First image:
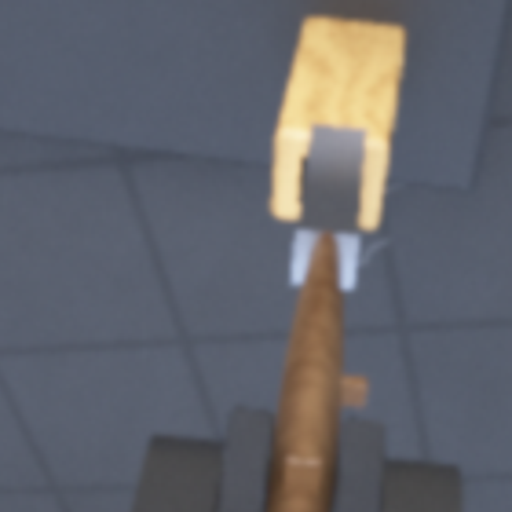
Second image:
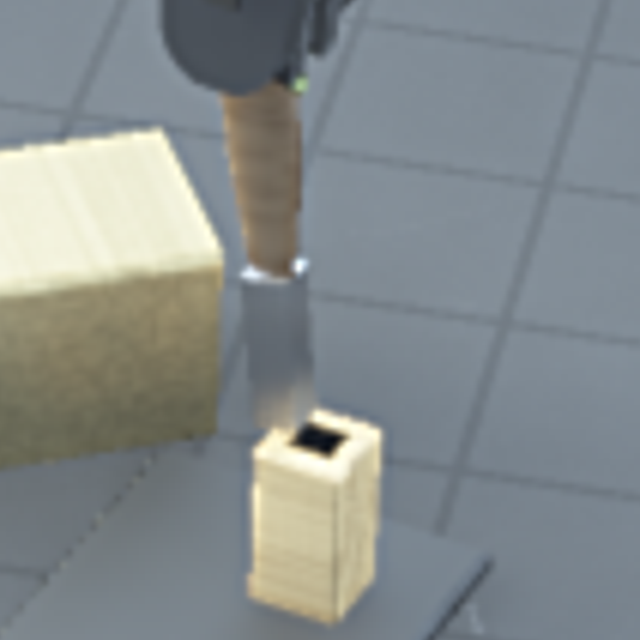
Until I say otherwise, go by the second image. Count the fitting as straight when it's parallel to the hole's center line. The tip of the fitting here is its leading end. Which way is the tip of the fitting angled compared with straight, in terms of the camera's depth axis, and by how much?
Toward the camera, 6°
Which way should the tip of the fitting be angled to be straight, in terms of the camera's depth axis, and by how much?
Away from the camera, 6°
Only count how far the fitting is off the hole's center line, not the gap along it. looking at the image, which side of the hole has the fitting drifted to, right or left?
left
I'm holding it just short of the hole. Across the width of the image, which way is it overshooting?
To the left.
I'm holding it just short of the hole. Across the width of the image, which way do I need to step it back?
To the right.
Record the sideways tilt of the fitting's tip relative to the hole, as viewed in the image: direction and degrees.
Right, 6°
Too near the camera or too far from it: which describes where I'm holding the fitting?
Too far from it.
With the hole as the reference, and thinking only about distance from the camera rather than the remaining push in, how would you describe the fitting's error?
Further from the camera than the target
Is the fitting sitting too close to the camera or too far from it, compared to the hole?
Too far
